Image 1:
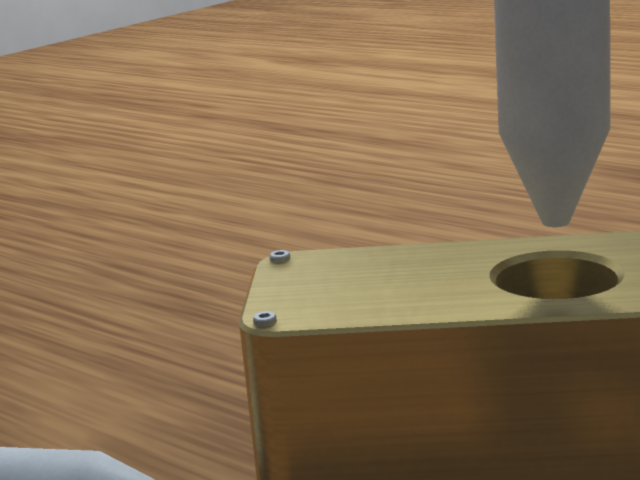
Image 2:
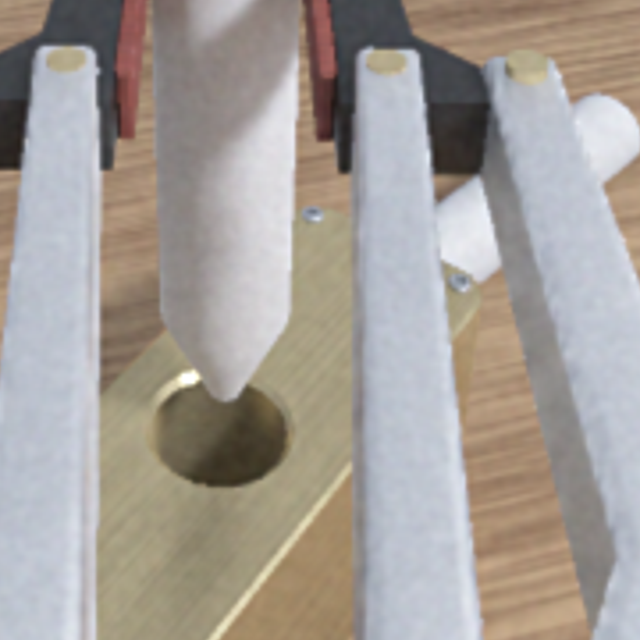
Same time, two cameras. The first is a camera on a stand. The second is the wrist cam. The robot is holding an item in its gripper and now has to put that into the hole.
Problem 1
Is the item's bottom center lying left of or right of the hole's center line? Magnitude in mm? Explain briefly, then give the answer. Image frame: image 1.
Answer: Bottom at (555, 222), hole at (556, 273)
Gap along the axis ≈ 10.3 mm
Pushed straight in, it lands at (556, 271)
Its miss has a component of 0.5 px right
Scale that way ≈ 5.07 px/mm
Offset = 0.5 / 5.07 = 0.1 mm
Answer: right, 0.1 mm
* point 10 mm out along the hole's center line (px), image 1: (555, 226)
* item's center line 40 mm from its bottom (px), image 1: (551, 21)
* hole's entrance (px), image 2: (218, 425)
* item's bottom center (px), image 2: (224, 389)
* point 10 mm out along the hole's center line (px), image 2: (218, 385)
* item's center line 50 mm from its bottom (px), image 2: (224, 158)
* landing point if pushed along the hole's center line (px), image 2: (224, 430)
